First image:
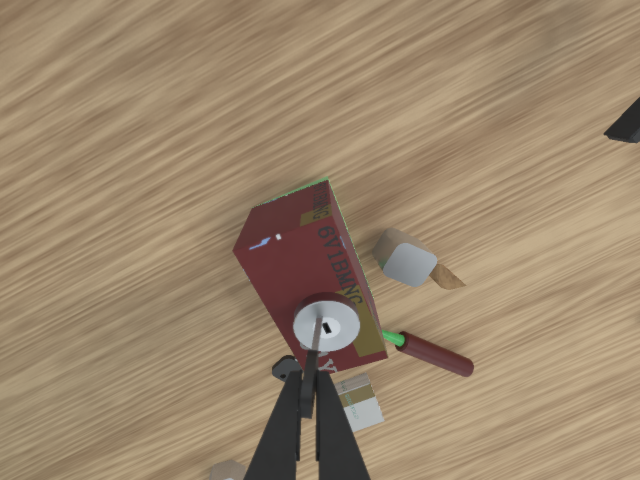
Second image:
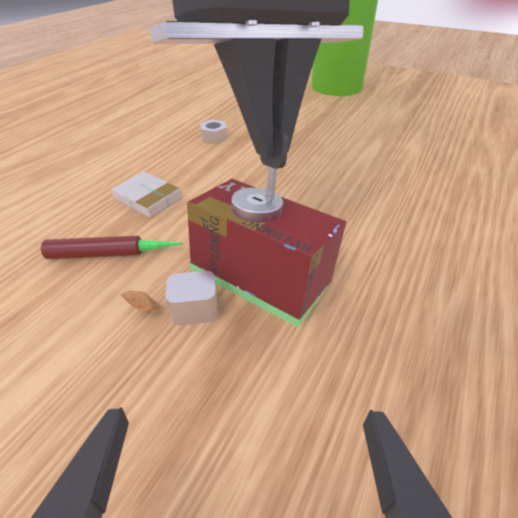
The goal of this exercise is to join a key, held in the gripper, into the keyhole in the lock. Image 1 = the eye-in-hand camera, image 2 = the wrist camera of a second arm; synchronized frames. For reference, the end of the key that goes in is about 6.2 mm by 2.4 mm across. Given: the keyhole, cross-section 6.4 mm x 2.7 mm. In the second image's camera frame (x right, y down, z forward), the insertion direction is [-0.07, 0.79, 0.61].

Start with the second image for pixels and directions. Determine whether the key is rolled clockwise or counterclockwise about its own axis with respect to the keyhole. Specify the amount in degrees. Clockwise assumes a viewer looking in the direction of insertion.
22° clockwise
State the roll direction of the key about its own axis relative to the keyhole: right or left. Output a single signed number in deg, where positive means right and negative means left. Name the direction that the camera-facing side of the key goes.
-22
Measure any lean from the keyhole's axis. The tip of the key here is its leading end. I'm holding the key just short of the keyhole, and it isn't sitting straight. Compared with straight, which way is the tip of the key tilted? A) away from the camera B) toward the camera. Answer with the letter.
B
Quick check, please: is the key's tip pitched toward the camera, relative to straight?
Yes
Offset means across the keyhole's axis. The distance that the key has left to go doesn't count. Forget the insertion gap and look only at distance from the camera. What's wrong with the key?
Too close to the camera.
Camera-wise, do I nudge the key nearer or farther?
farther
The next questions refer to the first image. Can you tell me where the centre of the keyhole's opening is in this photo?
[326, 328]
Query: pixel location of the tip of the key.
[320, 317]
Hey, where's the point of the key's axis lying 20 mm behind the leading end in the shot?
[313, 359]
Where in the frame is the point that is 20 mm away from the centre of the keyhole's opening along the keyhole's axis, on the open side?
[328, 365]
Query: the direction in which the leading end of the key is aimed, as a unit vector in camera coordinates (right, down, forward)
[0.12, -0.61, 0.78]
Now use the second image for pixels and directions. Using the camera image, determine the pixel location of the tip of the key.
[268, 202]
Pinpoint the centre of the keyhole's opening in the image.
[257, 199]
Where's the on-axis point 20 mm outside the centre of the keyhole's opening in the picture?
[260, 165]
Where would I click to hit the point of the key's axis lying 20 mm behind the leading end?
[272, 166]
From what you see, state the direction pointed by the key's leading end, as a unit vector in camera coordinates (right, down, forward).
[-0.08, 0.90, 0.42]
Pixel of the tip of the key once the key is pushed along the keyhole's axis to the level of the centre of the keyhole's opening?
[268, 203]
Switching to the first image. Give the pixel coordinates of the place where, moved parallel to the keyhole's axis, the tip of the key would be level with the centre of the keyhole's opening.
[320, 315]
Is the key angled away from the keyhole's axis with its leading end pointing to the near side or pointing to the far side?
near side
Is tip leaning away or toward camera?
toward
